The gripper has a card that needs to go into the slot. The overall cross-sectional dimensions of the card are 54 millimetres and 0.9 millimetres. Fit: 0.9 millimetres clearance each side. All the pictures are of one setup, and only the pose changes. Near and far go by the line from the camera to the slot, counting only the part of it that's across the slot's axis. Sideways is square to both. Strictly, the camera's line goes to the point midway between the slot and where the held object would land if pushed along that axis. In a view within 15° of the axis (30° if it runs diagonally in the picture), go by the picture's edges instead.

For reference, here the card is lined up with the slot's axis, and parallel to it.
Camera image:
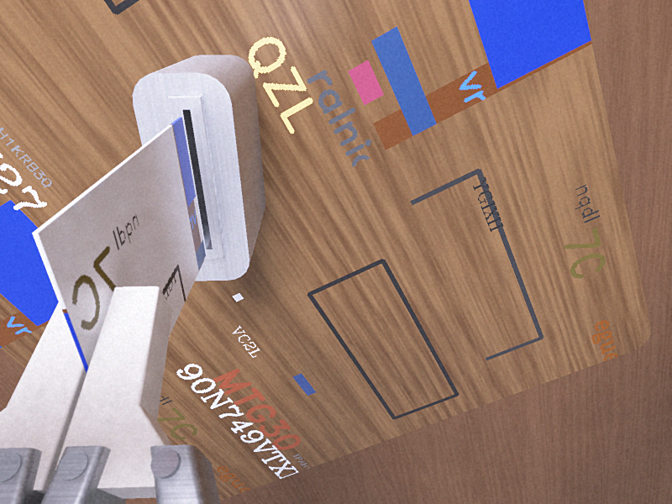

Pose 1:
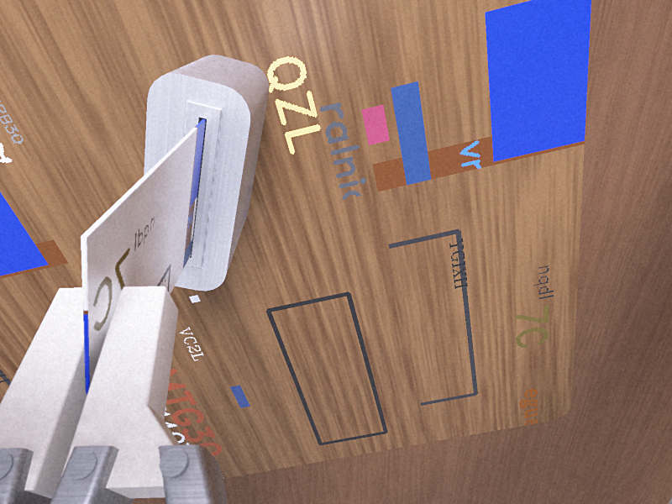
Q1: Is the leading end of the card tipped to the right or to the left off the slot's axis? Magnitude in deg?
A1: 0°

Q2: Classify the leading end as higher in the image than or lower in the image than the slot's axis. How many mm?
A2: 0.5 mm higher

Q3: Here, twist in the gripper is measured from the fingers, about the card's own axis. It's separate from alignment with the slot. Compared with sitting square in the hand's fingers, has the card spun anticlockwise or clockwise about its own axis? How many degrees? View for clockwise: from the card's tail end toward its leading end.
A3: 15° clockwise

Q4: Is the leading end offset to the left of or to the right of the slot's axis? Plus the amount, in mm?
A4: 0.7 mm right

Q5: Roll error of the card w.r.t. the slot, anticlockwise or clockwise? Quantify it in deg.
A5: 0°

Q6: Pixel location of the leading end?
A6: [196, 192]

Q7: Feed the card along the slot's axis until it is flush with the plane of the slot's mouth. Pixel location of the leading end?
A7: [196, 192]

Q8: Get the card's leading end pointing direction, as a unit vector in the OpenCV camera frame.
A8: [-0.03, -0.49, 0.87]

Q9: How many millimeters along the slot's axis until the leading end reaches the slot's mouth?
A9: 0.1 mm

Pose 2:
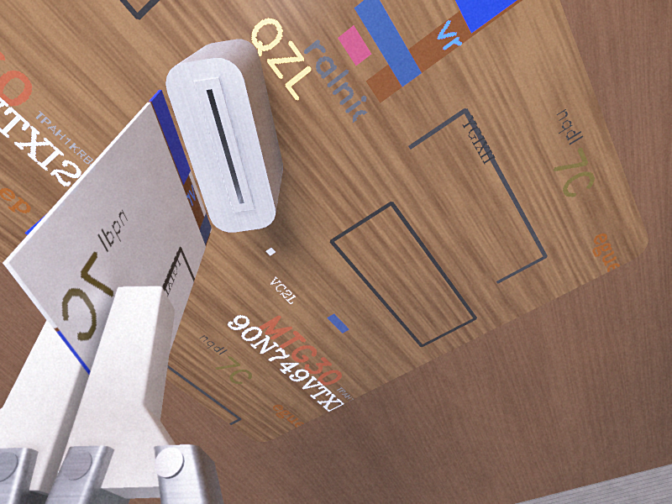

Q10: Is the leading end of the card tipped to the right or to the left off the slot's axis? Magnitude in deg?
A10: 3° left

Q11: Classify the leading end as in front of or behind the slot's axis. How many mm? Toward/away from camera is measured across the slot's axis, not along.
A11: 8.9 mm in front

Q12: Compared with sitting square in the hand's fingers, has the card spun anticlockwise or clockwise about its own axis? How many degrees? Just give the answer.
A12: 7° anticlockwise

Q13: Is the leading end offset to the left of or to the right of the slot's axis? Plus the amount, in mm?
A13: 9.6 mm left

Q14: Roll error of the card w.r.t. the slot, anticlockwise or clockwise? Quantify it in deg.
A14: 1° clockwise

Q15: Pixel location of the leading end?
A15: [188, 166]

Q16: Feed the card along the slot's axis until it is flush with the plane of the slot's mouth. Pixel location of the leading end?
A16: [216, 123]

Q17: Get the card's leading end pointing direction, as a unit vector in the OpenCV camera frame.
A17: [-0.03, -0.62, 0.79]

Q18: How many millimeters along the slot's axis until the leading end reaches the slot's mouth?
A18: 52.2 mm

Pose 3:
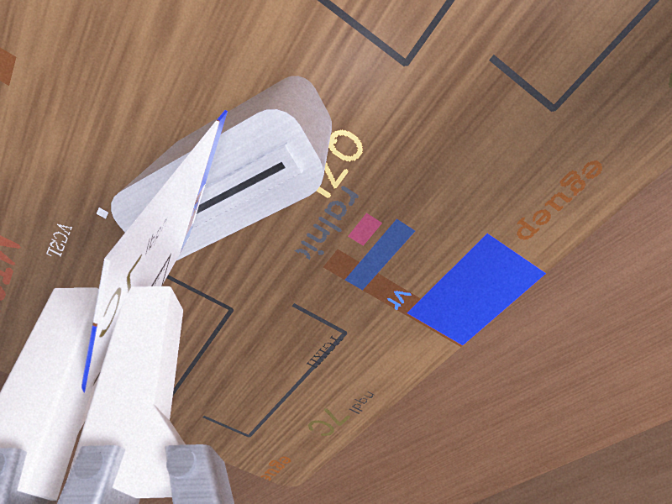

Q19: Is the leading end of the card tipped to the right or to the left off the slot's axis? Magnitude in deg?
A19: 1° left

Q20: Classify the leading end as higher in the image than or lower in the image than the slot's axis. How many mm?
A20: 7.9 mm higher

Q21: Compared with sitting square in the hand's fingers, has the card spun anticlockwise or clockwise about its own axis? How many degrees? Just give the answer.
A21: 24° clockwise

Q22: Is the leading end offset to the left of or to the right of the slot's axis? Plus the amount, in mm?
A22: 3.9 mm left

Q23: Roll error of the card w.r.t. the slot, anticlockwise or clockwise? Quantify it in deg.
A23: 37° anticlockwise

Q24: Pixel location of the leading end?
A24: [205, 179]

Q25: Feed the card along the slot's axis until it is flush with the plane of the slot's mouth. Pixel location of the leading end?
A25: [206, 177]

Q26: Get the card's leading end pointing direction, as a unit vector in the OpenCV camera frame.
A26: [0.02, -0.56, 0.83]

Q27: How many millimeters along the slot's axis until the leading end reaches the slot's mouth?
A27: 1.5 mm

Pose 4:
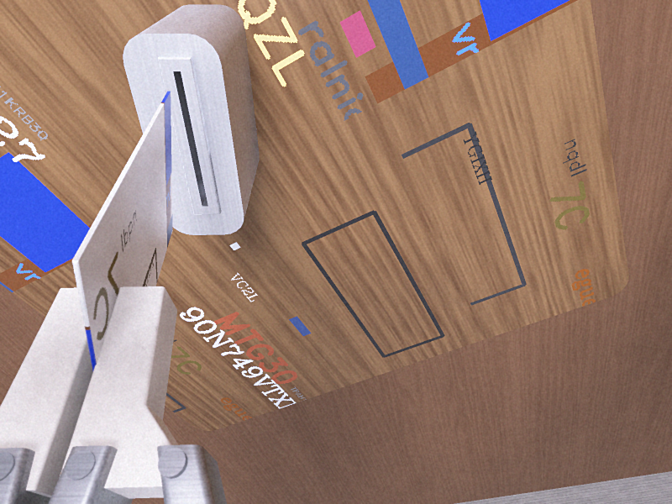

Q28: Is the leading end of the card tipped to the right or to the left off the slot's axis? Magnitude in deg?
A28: 5° left

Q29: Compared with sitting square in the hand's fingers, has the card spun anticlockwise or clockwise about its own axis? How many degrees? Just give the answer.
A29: 12° clockwise

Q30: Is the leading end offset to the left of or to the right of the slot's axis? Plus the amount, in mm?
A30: 2.7 mm left

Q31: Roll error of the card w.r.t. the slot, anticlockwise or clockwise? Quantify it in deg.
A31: 12° clockwise

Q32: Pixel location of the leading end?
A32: [170, 167]

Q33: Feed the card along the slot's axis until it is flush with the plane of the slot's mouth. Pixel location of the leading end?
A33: [185, 142]

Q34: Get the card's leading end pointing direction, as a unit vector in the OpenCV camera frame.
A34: [-0.12, -0.61, 0.78]

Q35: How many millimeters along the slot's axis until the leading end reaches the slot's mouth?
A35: 21.3 mm

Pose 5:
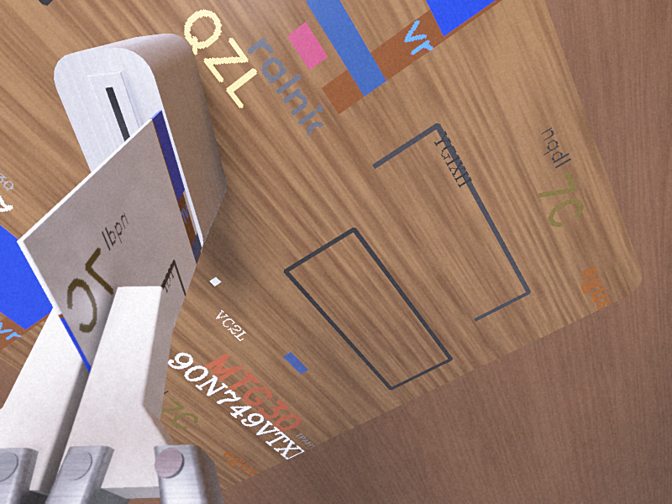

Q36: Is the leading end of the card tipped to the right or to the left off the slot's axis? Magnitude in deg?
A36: 1° left

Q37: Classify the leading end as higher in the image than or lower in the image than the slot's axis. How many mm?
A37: 4.4 mm lower

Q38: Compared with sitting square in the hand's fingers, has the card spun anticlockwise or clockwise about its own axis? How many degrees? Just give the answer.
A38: 5° anticlockwise

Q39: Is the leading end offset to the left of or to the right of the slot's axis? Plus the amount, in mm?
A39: 19.2 mm right

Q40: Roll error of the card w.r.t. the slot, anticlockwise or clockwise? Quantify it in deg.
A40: 1° clockwise

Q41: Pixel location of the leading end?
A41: [182, 185]

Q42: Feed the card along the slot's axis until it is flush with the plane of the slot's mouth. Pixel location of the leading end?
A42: [190, 174]

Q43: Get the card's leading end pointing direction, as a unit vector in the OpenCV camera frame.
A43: [-0.07, -0.52, 0.85]

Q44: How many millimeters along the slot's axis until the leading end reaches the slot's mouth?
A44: 11.2 mm

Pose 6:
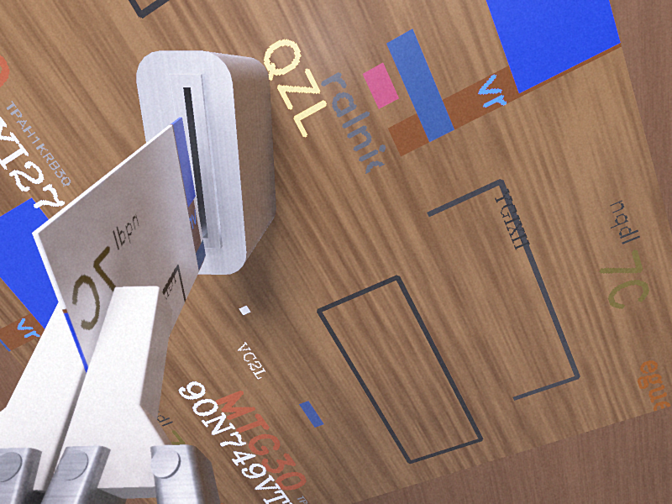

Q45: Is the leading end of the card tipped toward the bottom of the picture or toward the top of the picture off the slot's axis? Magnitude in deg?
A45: 9° up

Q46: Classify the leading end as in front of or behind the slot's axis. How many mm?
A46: 3.9 mm behind

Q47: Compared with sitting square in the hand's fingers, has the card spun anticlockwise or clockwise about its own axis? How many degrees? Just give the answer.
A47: 0°

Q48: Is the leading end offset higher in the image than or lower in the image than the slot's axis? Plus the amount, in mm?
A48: 6.9 mm lower

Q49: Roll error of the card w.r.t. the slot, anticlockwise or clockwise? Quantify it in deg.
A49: 0°

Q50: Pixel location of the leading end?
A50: [193, 192]

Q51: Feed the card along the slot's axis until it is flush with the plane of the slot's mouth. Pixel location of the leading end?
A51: [199, 188]

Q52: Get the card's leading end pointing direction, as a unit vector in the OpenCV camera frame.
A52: [-0.03, -0.49, 0.87]

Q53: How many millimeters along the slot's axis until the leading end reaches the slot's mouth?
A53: 5.5 mm

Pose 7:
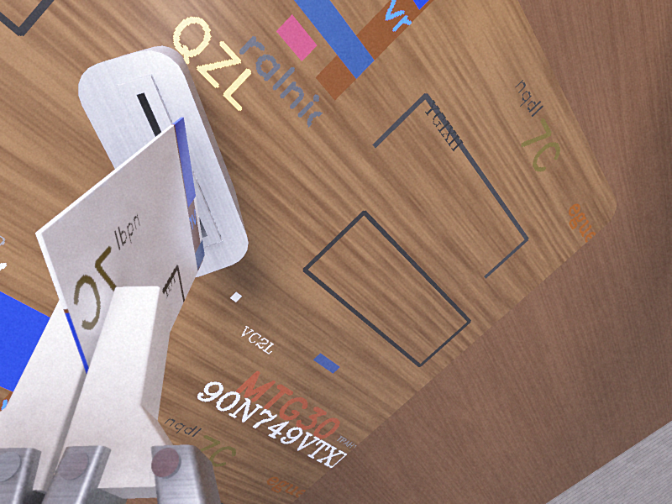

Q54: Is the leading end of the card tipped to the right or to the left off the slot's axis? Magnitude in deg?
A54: 14° right

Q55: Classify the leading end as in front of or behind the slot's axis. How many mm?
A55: 5.8 mm behind

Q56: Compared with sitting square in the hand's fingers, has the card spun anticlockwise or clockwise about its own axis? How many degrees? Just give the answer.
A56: 1° clockwise

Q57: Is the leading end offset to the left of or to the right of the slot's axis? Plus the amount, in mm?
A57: 7.0 mm right

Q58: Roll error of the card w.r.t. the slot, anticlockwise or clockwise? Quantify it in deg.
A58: 15° clockwise

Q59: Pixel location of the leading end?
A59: [194, 192]

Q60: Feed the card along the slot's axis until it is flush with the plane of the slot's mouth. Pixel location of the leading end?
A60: [194, 188]

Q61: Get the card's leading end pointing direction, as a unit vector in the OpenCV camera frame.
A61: [-0.03, -0.49, 0.87]

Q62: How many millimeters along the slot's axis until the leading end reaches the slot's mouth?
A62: 4.1 mm
